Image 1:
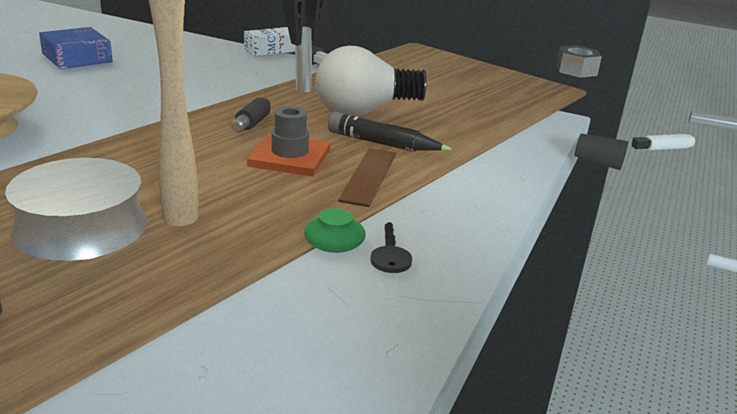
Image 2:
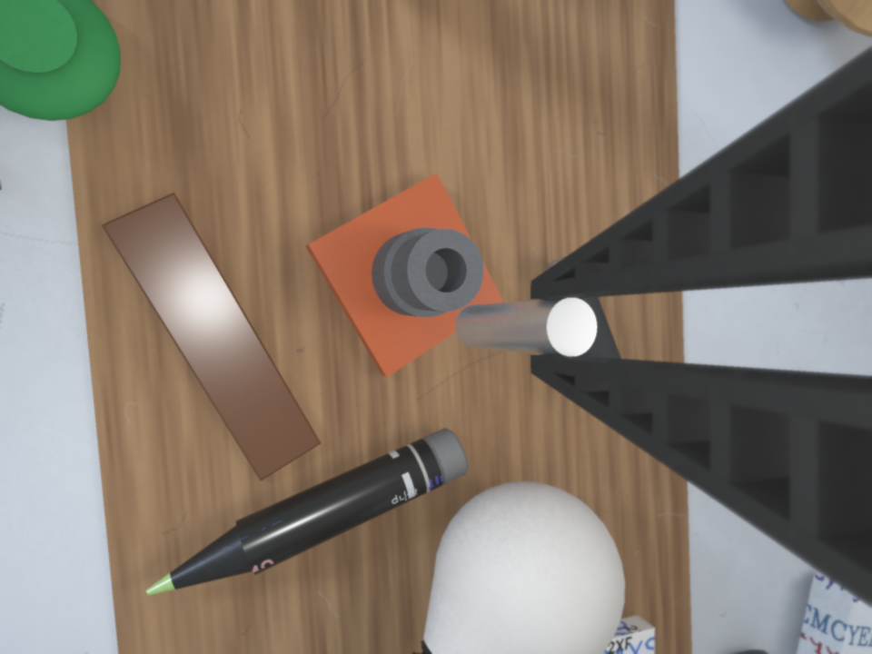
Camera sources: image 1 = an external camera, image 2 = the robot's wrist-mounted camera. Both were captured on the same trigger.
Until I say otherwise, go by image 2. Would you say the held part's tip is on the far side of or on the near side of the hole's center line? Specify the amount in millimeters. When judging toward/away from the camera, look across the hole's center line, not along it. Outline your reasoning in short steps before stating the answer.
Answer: Image 2: tip at (475, 326), hole at (446, 270)
Image 1: tip at (303, 89), hole at (290, 111)
Let g be the gap along the axis, d the offset away from image 2's camera, and s the offset downward in image 2
s ≈ 14.7 mm
In image 2 it looks 5.6 mm out along the axis: 0.38 g + 0.92 d - 0.11 s = 5.6
In image 1 it looks 15.7 mm out along the axis: 0.93 g + 0.27 d + 0.25 s = 15.7
Solving: g = 12.1 mm, d = 2.8 mm
Answer: 2.8 mm to the far side
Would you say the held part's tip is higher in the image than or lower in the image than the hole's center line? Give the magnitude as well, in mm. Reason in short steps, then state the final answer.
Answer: Tip at (475, 326), hole at (446, 270)
Gap along the axis ≈ 12.0 mm
Pushed straight in, it lands at (456, 324)
Its miss has a component of 54.1 px toward the bottom of the picture
Scale that way ≈ 3.69 px/mm
Offset = 54.1 / 3.69 = 14.7 mm
Answer: 14.7 mm lower
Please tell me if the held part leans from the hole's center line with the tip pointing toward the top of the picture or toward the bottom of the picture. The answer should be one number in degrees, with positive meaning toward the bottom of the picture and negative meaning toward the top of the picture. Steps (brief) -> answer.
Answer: Tip at (475, 326)
30 mm back along its center line: (536, 326)
If it were straight, that would be at (535, 332)
The difference has a component of 6.0 px toward the top of the picture
At about 4.83 px/mm, that's 6.0 / 4.83 = 1.2 mm
Its rear end leans asin(1.2 / 30) = 2° that way, so its tip points toward the bottom of the picture
Answer: 2
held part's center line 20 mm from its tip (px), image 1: (303, 61)
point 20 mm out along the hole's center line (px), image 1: (291, 84)
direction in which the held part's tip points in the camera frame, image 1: [-0.04, 0.86, 0.51]
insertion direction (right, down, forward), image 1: [-0.07, 0.87, 0.48]
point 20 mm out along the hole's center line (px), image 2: (477, 266)
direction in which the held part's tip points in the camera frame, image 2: [-0.37, 0.00, 0.93]
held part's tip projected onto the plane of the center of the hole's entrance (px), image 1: (303, 105)
